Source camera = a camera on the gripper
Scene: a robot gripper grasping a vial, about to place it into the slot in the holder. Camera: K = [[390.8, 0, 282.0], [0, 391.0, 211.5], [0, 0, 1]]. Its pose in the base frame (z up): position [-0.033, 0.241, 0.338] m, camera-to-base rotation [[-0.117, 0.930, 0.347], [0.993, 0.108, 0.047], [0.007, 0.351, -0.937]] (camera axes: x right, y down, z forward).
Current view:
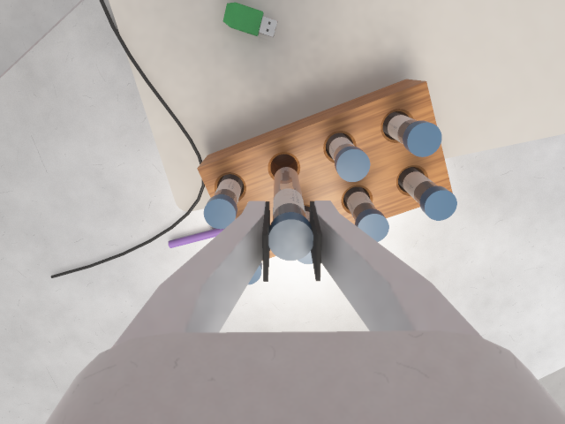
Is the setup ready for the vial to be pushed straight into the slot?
Yes. It's lined up and straight, so push it straight in.

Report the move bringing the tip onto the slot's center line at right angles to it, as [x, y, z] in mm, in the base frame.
[-0.7, -1.4, 0.0]

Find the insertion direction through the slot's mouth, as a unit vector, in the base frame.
[0.00, 0.00, -1.00]

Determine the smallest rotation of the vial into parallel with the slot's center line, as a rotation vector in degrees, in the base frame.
[0, 0, 0]
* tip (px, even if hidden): [286, 178]
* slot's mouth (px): [284, 168]
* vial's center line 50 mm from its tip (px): [288, 202]
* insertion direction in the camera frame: [-0.01, -0.35, 0.94]
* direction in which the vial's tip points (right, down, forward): [-0.01, -0.35, 0.94]
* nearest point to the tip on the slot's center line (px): [284, 177]
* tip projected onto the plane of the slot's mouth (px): [285, 169]
